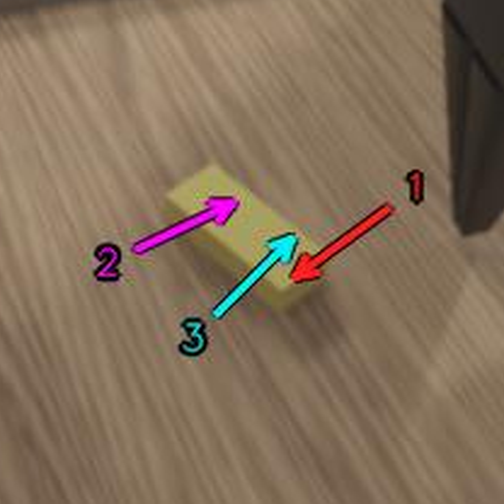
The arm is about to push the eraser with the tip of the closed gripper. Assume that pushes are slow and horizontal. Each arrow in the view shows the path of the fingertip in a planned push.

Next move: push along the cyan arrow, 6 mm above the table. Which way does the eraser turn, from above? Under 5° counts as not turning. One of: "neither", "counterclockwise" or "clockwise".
counterclockwise
